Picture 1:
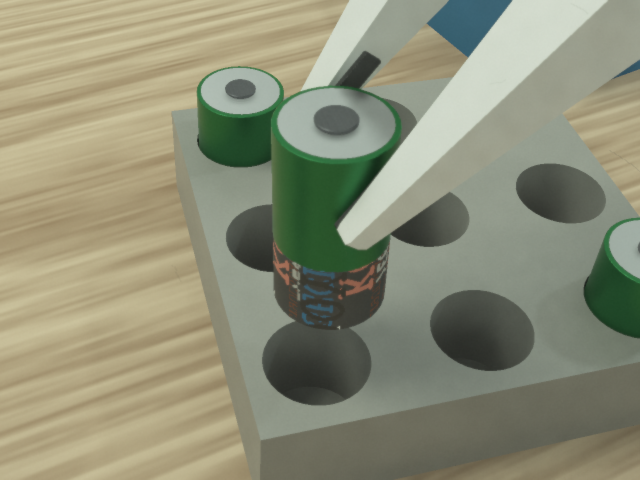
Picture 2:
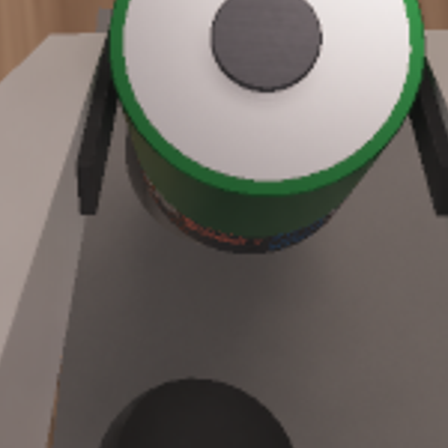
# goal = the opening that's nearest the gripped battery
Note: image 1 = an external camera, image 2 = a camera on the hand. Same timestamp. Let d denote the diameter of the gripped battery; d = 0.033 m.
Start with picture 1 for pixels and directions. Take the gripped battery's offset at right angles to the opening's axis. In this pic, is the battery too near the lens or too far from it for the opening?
Too far

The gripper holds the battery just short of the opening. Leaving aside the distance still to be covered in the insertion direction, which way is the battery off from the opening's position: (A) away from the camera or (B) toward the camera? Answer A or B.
A

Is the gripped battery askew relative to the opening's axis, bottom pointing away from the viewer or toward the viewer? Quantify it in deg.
1.0° toward

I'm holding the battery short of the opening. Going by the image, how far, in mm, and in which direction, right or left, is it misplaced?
2 mm, right

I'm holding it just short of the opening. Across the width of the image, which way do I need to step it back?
To the left.
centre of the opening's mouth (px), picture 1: (316, 360)
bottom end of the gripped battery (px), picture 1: (329, 288)
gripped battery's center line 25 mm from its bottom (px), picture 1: (331, 226)
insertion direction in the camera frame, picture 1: [-0.06, 0.71, 0.70]
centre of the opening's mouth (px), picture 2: (223, 148)
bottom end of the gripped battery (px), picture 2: (247, 145)
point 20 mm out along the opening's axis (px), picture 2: (220, 128)
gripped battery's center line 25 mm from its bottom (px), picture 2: (253, 111)
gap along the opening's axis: 28 mm
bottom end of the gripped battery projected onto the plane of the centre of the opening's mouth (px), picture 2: (247, 170)
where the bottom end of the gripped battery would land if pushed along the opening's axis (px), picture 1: (323, 347)

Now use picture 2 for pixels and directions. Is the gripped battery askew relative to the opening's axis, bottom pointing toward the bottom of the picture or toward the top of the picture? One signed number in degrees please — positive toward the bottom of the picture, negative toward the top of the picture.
+1.3

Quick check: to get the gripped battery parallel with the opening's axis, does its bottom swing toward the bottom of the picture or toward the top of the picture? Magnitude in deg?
1.3° up

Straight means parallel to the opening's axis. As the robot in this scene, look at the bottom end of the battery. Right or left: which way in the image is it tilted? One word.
left
